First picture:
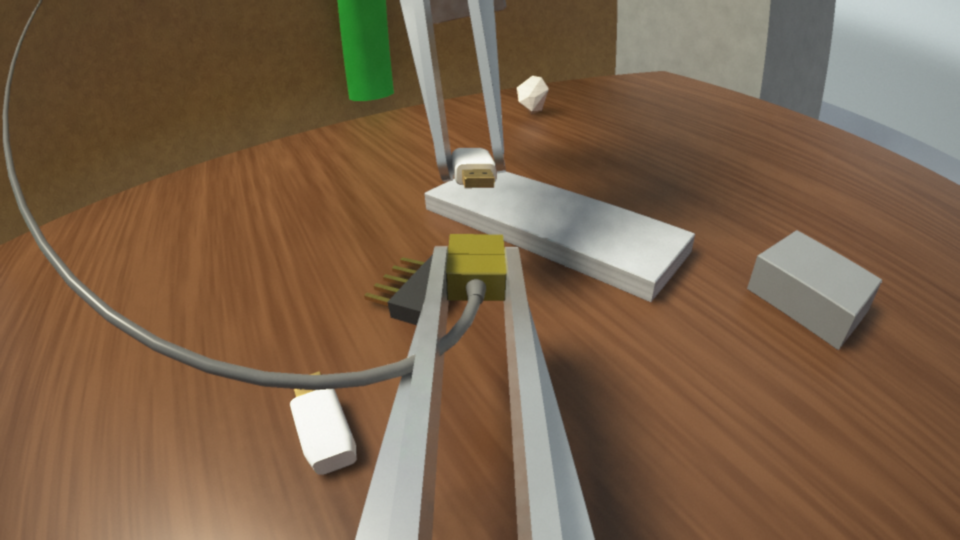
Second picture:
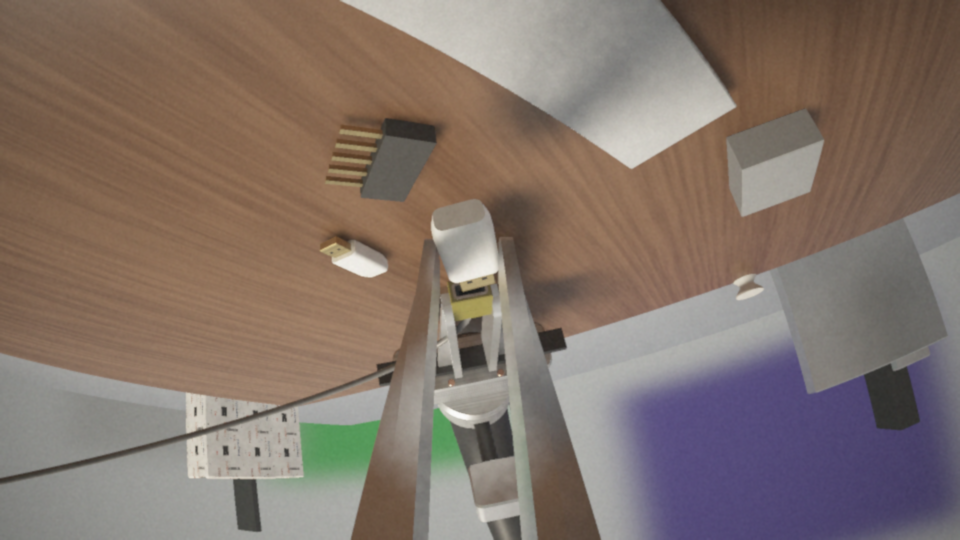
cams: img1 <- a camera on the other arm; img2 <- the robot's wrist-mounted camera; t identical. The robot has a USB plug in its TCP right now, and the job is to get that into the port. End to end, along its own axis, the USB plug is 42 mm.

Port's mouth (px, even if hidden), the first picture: (476, 247)
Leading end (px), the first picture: (479, 182)
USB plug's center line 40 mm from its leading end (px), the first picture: (469, 157)
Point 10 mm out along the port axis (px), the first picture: (476, 232)
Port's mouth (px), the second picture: (469, 288)
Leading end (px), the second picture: (477, 282)
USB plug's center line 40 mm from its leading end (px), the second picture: (459, 218)
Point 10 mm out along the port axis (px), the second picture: (469, 279)
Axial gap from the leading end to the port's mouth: 31.1 mm
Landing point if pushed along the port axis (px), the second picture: (477, 311)
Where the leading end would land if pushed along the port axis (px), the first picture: (479, 219)
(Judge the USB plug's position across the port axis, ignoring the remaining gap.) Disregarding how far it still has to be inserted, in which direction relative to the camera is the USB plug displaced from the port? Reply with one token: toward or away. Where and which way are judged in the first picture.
toward
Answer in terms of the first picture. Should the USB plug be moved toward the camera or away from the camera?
away from the camera
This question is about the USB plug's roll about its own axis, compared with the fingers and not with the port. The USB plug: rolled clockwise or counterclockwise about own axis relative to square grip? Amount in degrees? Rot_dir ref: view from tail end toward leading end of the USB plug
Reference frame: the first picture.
Counterclockwise, 11 deg
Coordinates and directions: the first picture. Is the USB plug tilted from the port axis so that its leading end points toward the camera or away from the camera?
Toward
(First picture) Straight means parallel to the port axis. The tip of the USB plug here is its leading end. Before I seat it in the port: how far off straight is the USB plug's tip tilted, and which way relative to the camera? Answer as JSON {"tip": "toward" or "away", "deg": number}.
{"tip": "toward", "deg": 5}
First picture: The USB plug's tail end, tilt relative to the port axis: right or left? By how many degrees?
Left, 7 deg
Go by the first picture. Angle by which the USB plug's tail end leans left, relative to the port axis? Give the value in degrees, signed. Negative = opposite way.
7
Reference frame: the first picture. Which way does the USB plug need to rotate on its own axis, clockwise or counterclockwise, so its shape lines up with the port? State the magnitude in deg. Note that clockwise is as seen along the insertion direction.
Clockwise, 1 deg
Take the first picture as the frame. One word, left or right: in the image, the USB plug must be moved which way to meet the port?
left
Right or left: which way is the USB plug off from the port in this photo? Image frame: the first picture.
It's off to the right.
